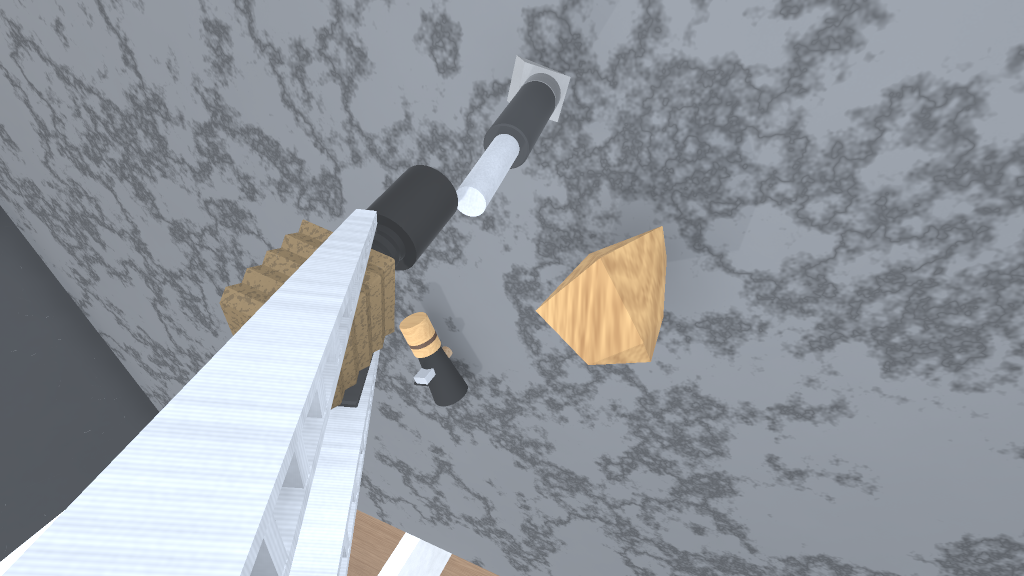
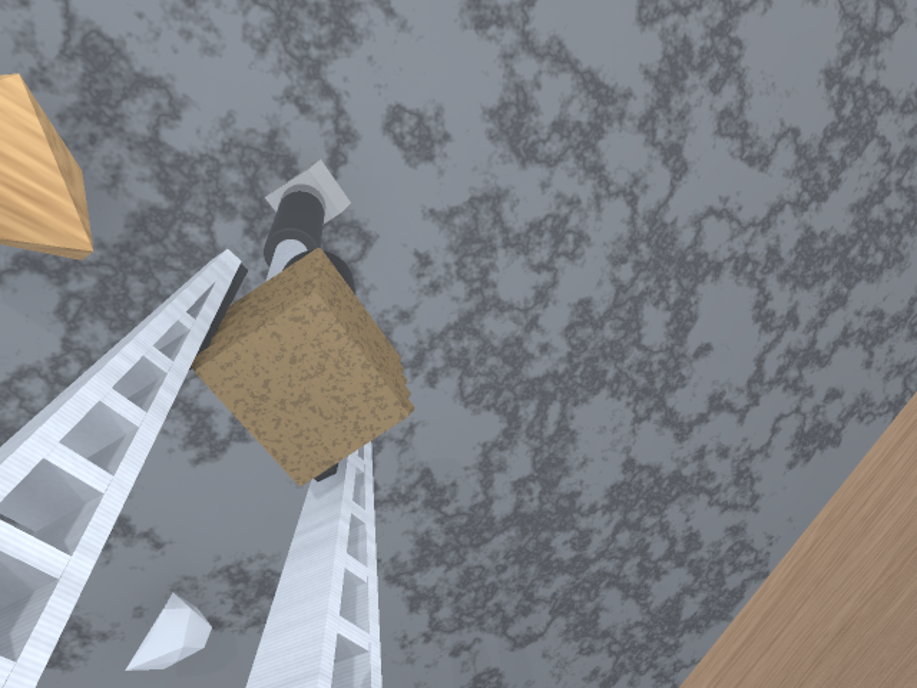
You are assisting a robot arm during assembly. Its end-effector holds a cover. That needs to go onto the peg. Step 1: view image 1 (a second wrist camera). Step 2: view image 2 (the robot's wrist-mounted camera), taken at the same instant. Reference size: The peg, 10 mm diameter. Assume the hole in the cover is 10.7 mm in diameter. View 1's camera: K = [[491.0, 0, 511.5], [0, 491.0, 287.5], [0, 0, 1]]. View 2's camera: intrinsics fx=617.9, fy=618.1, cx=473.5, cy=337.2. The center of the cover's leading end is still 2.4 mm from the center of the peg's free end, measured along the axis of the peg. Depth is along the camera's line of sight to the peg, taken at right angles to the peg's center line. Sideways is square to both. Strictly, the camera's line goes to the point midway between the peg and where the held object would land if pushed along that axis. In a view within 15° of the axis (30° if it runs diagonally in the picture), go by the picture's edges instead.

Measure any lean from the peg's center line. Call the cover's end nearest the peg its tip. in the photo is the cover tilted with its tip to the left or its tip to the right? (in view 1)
right
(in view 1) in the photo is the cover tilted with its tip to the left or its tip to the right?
right
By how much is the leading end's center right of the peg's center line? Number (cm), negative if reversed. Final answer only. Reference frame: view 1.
-1.06
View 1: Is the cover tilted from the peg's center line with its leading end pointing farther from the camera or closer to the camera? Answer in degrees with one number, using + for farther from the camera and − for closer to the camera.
-6.8
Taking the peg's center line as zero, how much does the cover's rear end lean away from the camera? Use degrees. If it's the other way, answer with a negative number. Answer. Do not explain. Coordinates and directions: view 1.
+6.8
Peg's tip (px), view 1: [469, 201]
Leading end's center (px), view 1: [430, 192]
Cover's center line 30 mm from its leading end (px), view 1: [373, 256]
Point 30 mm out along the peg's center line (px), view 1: [430, 261]
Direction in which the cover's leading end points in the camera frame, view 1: [0.36, -0.66, 0.66]
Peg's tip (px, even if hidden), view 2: [280, 305]
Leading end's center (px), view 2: [317, 285]
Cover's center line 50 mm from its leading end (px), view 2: [310, 359]
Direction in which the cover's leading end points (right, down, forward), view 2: [-0.21, -0.33, 0.92]
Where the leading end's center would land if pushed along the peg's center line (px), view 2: [317, 282]
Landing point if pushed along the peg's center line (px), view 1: [433, 188]
